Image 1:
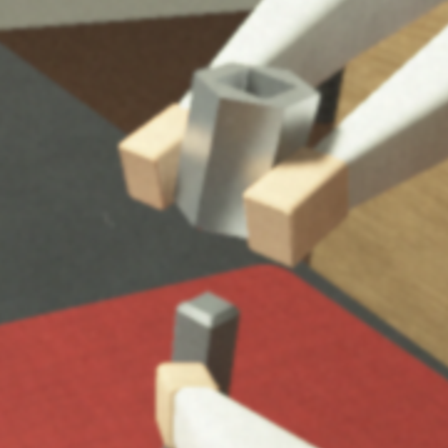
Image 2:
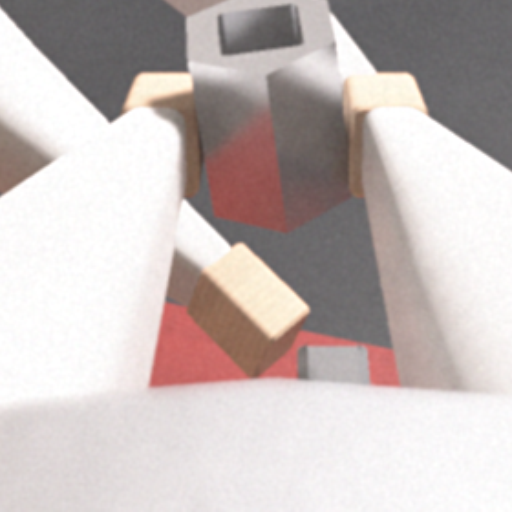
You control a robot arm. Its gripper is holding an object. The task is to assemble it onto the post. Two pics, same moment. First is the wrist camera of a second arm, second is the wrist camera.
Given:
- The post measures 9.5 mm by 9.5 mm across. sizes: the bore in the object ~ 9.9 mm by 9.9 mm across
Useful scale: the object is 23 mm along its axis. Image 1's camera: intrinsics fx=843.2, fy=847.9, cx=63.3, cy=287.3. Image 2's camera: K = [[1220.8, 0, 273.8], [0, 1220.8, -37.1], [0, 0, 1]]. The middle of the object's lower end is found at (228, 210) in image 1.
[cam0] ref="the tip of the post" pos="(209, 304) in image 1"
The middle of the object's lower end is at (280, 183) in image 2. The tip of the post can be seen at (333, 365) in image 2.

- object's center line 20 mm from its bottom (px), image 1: (252, 102)
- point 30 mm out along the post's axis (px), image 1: (225, 161)
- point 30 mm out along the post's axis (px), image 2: (339, 186)
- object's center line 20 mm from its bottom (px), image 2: (262, 51)
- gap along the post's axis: 24.8 mm
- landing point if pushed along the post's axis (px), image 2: (279, 326)
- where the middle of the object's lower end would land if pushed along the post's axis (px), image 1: (213, 331)

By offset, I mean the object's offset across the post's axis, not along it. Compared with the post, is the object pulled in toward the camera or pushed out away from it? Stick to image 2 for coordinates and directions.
Pushed out

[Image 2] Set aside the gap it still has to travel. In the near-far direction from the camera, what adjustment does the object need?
Move it nearer the camera.

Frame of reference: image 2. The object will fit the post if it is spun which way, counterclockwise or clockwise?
clockwise

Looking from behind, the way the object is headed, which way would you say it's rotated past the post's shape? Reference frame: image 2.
Counterclockwise.

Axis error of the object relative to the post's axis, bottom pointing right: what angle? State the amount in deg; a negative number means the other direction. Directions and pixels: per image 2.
6

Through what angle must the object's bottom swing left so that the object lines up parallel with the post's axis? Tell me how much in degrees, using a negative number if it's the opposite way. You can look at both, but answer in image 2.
6

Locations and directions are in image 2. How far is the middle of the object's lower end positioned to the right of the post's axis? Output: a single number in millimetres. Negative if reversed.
-7.3

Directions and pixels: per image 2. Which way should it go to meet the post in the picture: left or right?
Right

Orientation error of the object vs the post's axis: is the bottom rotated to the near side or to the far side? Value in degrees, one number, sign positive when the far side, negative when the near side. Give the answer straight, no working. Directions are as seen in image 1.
4

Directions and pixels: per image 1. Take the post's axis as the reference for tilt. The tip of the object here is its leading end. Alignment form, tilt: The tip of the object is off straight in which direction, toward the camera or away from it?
The tip is off straight by 4° away from the camera.
